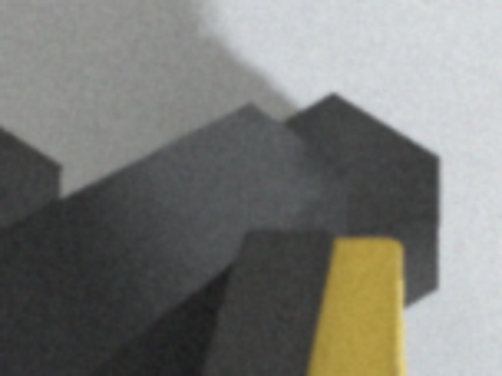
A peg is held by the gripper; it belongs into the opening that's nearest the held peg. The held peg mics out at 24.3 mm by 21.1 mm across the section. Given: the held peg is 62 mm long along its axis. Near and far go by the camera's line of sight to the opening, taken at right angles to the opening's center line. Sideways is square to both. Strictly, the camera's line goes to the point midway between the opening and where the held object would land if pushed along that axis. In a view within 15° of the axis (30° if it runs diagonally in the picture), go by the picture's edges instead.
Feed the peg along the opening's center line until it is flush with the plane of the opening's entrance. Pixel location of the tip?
(253, 220)
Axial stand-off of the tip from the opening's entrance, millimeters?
3.6 mm
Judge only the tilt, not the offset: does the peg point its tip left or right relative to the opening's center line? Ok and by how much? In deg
10° right
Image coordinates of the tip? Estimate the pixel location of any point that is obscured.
(245, 232)
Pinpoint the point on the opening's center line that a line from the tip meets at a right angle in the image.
(324, 235)
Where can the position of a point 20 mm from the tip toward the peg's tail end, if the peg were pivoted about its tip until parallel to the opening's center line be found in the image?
(188, 319)
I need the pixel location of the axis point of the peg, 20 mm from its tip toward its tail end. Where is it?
(149, 303)
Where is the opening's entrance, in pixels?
(330, 222)
